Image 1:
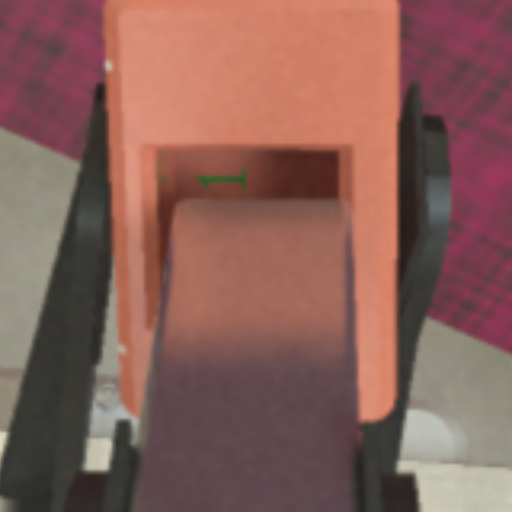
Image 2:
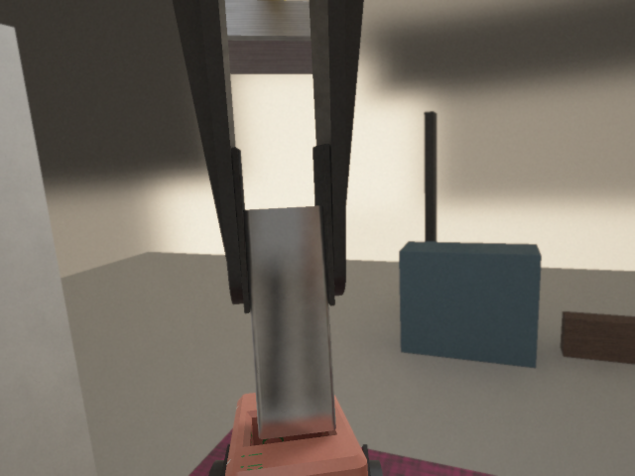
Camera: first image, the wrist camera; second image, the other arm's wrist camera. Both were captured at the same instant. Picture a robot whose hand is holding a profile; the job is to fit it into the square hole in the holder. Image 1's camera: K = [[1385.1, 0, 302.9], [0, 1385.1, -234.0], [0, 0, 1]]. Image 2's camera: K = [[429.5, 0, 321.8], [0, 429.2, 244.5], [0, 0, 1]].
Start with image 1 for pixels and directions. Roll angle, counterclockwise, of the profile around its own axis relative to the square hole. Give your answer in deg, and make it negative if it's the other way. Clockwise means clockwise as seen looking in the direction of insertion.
0.0
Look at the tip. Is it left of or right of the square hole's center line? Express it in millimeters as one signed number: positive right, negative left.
2.3
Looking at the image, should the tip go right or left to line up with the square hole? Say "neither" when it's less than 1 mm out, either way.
Left
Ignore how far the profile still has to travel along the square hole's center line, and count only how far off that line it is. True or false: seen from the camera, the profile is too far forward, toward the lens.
False
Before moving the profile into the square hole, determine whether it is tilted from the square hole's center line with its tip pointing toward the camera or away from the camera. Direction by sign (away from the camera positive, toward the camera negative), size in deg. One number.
-2.8
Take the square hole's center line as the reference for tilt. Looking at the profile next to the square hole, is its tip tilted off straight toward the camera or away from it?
Its tip is tilted off toward the camera.
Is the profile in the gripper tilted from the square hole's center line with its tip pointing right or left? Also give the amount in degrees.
Left, 0.4 deg
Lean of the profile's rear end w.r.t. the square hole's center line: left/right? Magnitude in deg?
Right, 0.4 deg
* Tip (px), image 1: [264, 275]
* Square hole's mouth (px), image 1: [247, 239]
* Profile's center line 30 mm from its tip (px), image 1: [252, 481]
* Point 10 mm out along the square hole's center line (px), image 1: [242, 292]
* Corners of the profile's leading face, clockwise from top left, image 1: [174, 199], [352, 199], [352, 348], [179, 348]
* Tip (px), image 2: [295, 417]
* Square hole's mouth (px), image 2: [288, 422]
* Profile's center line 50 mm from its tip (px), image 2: [283, 237]
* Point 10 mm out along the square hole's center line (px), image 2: [285, 386]
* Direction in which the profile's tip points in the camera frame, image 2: [0.06, 1.00, 0.05]
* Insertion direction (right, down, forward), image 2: [0.07, 1.00, 0.00]
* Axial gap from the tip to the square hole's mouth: 2.2 mm
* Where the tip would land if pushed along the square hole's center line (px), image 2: [295, 425]
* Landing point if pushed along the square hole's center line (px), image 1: [265, 263]
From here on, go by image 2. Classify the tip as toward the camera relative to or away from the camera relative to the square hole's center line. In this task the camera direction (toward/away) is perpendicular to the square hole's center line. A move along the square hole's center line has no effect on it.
Toward
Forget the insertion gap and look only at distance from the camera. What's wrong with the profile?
Too close to the camera.
